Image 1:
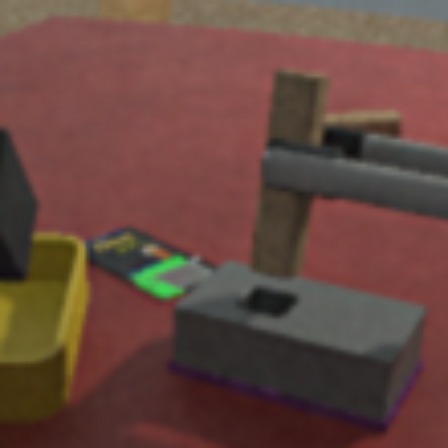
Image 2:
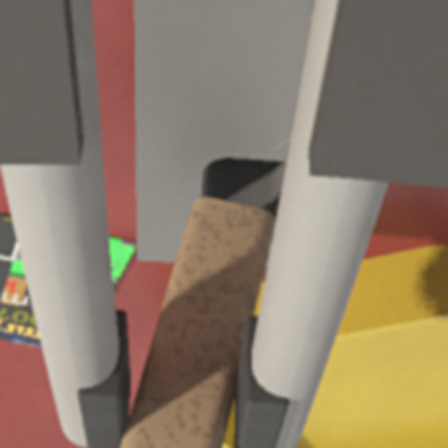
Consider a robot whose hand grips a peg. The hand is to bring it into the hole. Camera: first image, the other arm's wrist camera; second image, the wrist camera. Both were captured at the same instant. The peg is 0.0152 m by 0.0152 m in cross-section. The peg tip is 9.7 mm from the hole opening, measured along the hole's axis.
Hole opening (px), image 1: [267, 301]
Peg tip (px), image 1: [275, 271]
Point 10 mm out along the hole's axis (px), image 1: [268, 273]
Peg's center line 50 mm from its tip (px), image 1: [296, 121]
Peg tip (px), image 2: [232, 226]
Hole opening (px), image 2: [250, 191]
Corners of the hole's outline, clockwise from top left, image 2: [208, 159], [301, 165], [289, 221], [203, 216]
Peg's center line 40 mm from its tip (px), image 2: [181, 416]
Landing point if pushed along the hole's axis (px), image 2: [232, 187]
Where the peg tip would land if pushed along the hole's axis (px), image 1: [274, 297]
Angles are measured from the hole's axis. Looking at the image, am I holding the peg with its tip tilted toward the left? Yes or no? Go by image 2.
No
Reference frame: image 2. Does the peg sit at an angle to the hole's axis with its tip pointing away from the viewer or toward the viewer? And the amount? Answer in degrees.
Away, 1°
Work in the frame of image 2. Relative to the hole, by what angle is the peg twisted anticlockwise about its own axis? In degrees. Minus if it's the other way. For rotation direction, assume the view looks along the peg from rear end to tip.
+1
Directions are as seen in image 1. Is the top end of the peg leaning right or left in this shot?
Right.
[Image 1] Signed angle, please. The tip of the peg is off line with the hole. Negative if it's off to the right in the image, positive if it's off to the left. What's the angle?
4°
